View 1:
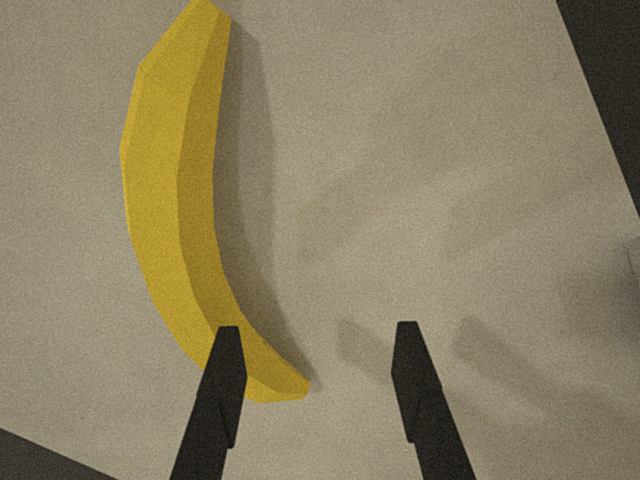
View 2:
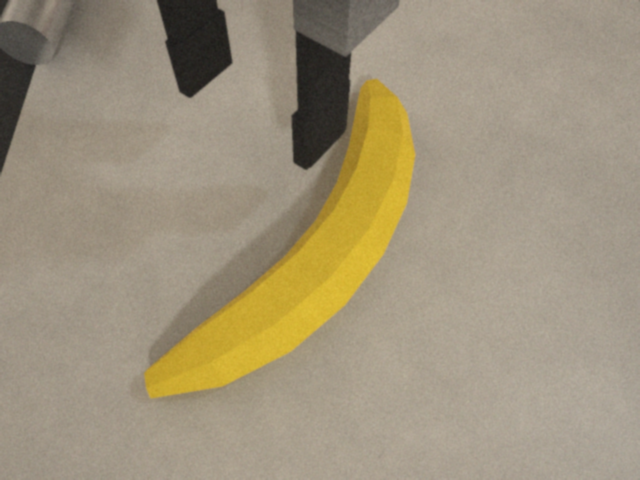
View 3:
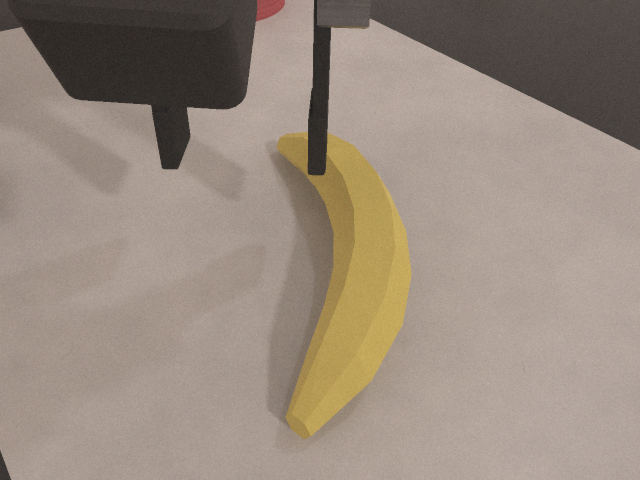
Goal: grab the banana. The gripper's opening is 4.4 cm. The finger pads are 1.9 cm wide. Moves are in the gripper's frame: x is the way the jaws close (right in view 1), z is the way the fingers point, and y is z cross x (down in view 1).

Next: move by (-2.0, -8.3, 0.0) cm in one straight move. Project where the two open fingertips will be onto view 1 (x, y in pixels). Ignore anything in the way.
(68, 15) and (324, 11)

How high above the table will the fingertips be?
3.6 cm

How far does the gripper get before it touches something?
All the way

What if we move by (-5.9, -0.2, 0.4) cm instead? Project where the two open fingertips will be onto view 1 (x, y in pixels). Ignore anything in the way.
(46, 341) and (193, 337)

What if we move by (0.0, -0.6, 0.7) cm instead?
(245, 319) and (389, 315)

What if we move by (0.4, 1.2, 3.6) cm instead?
(272, 302) and (381, 299)
